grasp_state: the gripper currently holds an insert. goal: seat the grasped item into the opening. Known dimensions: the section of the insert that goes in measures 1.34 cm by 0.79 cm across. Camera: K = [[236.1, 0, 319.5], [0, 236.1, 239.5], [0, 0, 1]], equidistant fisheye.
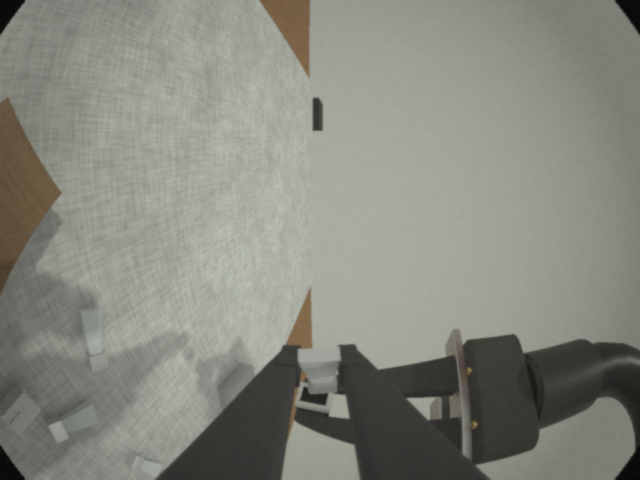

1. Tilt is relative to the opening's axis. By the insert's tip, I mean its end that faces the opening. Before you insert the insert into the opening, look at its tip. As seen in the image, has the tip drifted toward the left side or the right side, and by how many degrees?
The right side, 2 degrees
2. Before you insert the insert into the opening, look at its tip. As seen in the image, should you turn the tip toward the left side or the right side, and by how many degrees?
The left side, 2 degrees
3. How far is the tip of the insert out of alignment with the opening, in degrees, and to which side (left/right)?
2 degrees, right
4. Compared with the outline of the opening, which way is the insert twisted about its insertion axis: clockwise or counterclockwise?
It's twisted counterclockwise.
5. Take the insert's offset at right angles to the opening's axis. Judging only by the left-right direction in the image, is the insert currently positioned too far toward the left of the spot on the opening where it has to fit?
No
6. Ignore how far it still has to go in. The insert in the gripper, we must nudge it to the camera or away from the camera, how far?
Away from the camera, 1 mm.
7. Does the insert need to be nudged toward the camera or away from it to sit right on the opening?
Away from it
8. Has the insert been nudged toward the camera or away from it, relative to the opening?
Toward it
